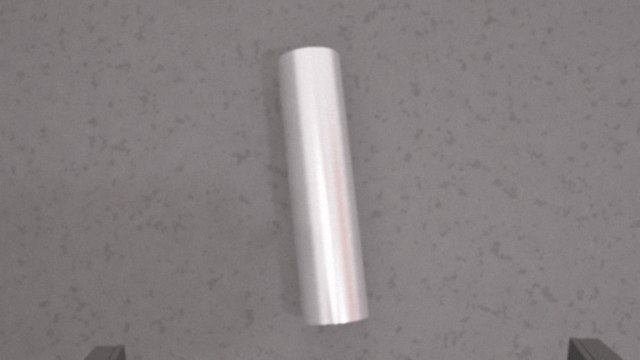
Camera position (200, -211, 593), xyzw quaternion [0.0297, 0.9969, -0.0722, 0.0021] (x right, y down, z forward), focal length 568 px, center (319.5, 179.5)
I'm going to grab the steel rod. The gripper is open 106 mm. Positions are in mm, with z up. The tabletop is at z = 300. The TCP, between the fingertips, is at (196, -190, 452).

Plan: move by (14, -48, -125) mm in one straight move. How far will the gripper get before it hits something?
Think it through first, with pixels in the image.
Path of the gripper's tip: (346, 351) to (298, 205)
Height above the table: 152 mm to 27 mm
Nothing is in the way.
Answer: All the way

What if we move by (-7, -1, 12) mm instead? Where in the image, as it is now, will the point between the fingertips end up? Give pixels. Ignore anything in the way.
(379, 354)

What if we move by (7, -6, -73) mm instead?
(319, 305)

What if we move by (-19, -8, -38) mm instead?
(403, 302)

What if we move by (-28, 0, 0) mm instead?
(463, 344)

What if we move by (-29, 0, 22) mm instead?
(494, 359)

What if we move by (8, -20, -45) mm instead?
(311, 267)
